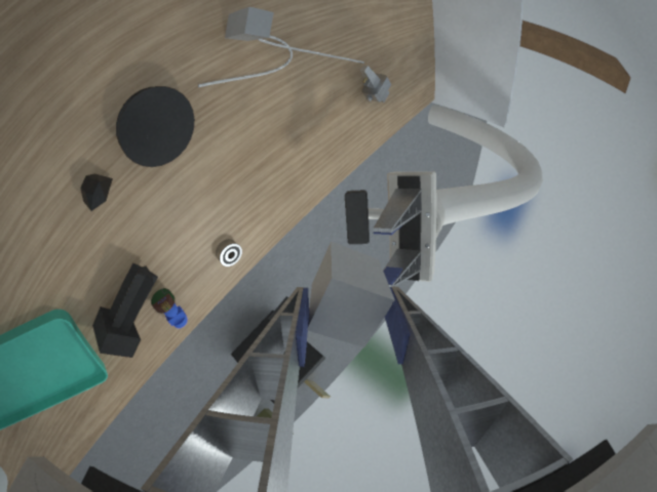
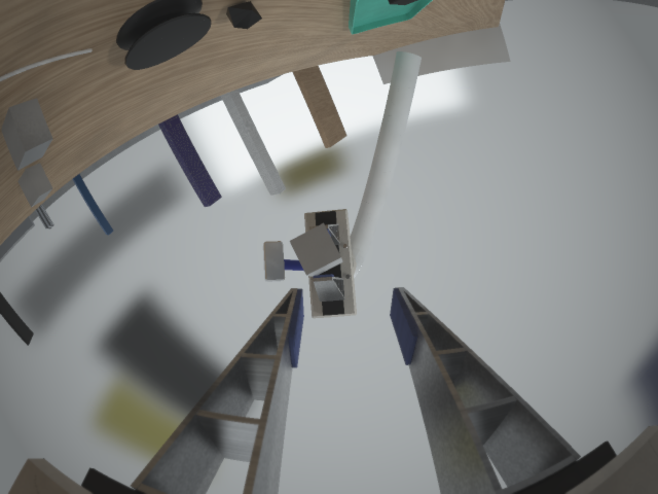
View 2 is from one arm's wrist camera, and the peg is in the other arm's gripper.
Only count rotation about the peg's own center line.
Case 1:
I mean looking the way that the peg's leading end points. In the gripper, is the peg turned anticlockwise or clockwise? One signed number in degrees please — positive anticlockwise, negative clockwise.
-22.4

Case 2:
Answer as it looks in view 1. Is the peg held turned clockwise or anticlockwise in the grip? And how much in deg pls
clockwise, 22.4°

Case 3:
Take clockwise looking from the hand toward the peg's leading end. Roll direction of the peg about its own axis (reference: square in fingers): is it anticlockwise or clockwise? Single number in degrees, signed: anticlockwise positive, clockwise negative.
-22.4

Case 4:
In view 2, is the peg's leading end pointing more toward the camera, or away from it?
toward

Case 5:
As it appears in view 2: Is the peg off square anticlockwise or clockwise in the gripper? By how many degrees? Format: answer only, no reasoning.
anticlockwise, 22.4°
